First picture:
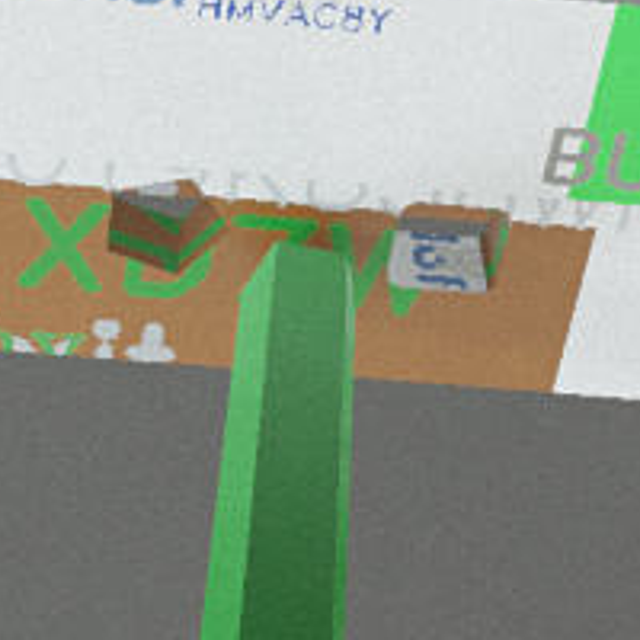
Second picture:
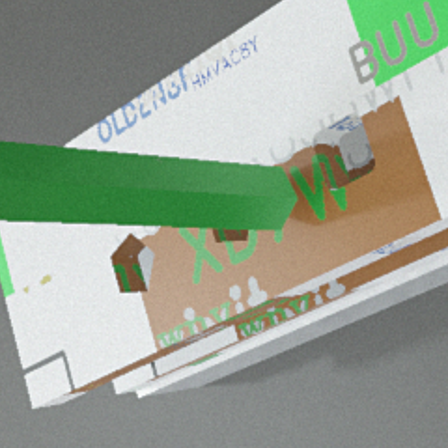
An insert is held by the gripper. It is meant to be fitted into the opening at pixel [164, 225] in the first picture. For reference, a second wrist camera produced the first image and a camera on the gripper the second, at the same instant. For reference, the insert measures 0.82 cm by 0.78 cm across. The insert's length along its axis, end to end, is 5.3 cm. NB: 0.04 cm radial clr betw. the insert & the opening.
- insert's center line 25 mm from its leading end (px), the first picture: [281, 570]
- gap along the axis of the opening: 2.8 mm
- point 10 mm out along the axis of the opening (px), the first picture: [160, 331]
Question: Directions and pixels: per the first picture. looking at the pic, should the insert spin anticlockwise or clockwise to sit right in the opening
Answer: anticlockwise
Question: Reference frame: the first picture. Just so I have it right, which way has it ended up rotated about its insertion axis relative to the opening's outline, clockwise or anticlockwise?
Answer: Clockwise
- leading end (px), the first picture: [302, 287]
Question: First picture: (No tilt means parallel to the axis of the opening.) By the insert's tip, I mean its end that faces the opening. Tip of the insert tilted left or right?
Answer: Right
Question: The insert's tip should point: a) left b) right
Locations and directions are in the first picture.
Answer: a
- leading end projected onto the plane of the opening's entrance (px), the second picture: [287, 199]
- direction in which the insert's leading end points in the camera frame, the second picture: [0.70, 0.03, 0.72]
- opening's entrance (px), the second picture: [229, 213]
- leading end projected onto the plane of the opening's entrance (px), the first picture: [300, 259]
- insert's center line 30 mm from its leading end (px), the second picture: [76, 186]
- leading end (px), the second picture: [274, 199]
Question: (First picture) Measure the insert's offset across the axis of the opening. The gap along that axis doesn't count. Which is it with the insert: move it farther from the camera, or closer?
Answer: Move it closer to the camera, 3.4 mm.
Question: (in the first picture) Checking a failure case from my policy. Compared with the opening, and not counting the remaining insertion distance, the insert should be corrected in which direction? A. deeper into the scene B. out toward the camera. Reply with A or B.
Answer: B
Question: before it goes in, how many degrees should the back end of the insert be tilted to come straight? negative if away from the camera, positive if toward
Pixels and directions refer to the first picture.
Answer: -5°
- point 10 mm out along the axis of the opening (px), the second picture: [178, 212]
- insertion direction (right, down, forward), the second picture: [0.60, -0.01, 0.80]
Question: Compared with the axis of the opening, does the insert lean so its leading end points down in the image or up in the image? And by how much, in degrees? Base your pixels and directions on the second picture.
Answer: down, 2 degrees
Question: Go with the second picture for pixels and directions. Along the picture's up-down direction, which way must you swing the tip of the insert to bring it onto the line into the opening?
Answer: Upward
